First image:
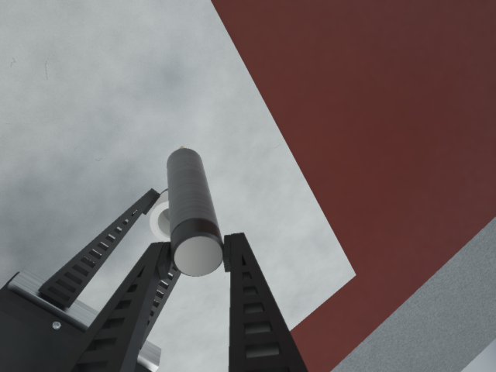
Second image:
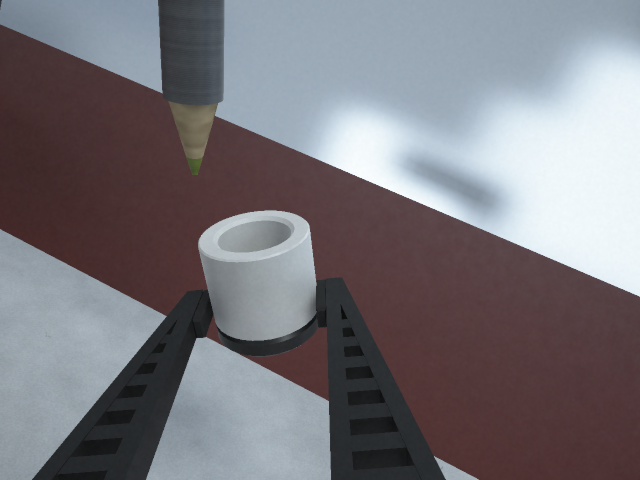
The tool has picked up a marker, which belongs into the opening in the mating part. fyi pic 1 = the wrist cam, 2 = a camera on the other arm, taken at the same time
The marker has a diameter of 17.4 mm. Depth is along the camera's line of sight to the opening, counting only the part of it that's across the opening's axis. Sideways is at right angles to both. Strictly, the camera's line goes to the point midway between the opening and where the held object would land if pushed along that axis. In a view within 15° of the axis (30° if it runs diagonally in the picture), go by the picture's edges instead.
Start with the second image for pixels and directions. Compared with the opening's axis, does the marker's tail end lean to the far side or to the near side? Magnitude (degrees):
Near side, 4 degrees
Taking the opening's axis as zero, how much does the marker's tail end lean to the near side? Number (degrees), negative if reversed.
4
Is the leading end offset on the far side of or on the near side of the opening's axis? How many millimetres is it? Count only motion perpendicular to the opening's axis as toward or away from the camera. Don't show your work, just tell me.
Far side, 43.9 mm
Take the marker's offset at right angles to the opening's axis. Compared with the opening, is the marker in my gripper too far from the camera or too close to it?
It's too far from the camera.
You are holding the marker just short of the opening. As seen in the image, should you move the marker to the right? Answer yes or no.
Yes
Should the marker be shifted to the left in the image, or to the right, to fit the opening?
It should be shifted to the right.
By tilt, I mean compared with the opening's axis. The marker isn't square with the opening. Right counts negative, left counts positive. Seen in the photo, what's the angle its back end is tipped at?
-10°
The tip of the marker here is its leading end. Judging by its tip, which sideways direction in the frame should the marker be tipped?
Right
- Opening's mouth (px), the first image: (173, 222)
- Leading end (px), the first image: (182, 147)
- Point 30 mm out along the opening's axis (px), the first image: (166, 245)
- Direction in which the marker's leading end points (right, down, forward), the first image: [-0.20, -0.43, 0.88]
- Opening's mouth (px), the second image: (253, 232)
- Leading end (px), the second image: (194, 174)
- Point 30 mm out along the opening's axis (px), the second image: (232, 111)
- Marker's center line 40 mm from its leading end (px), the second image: (192, 39)
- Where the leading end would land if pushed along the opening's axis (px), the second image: (197, 184)
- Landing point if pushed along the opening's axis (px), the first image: (182, 146)
